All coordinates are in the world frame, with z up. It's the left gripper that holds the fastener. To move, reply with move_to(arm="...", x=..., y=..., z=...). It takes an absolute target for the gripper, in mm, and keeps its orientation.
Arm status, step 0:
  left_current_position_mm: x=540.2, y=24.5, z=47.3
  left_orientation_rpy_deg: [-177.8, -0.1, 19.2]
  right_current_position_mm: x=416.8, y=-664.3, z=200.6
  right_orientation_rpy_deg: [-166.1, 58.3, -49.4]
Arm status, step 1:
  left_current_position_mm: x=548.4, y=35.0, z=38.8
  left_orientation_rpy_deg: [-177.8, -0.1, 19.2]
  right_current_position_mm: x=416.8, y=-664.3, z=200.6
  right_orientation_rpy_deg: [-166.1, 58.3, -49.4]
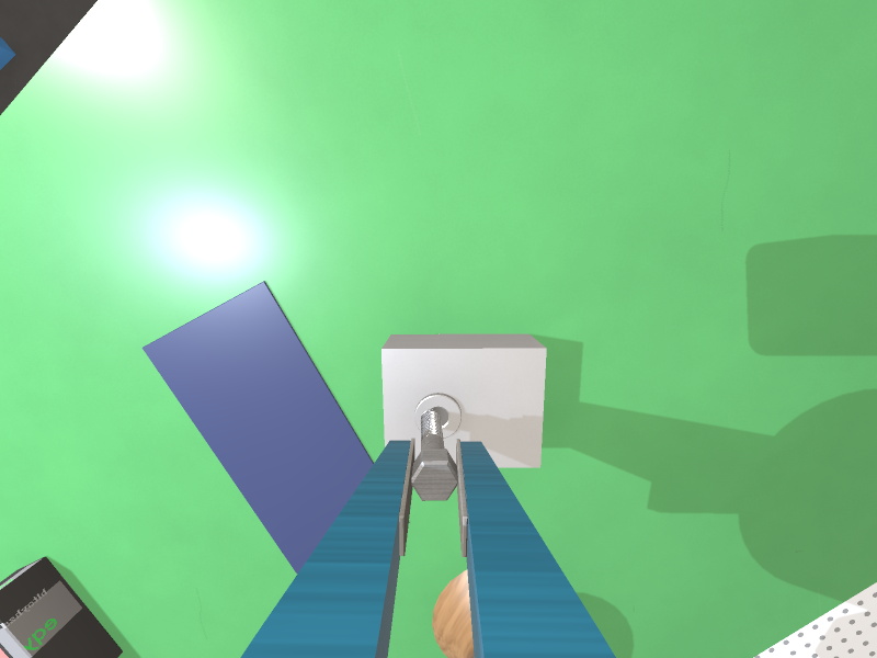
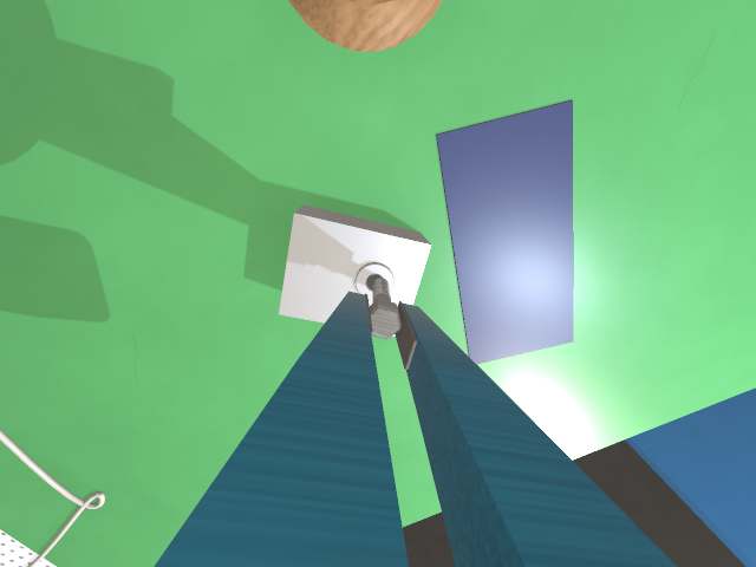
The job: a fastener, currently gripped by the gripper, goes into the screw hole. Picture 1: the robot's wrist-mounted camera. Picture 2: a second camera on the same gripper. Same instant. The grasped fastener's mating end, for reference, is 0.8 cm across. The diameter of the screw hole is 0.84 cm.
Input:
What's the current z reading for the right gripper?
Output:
200.6 mm

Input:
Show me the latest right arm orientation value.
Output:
[-166.1, 58.3, -49.4]

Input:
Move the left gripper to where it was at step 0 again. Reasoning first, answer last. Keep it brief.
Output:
Now at x=548.4, y=35.0, z=38.8
Move by x=-8.2, y=-10.5, z=8.5
x: 548.4 - 8.2 = 540.2
y: 35.0 - 10.5 = 24.5
z: 38.8 + 8.5 = 47.3
Final answer: move_to(arm="left", x=540.2, y=24.5, z=47.3)
